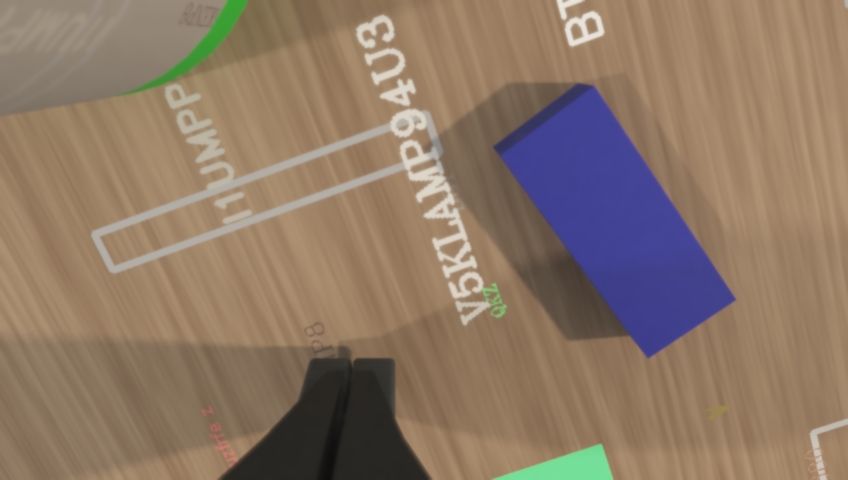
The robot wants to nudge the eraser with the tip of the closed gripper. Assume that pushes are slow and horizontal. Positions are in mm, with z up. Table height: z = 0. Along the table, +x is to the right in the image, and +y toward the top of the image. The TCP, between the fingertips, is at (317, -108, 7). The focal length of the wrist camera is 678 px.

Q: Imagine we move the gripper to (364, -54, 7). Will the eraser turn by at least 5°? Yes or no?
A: Yes
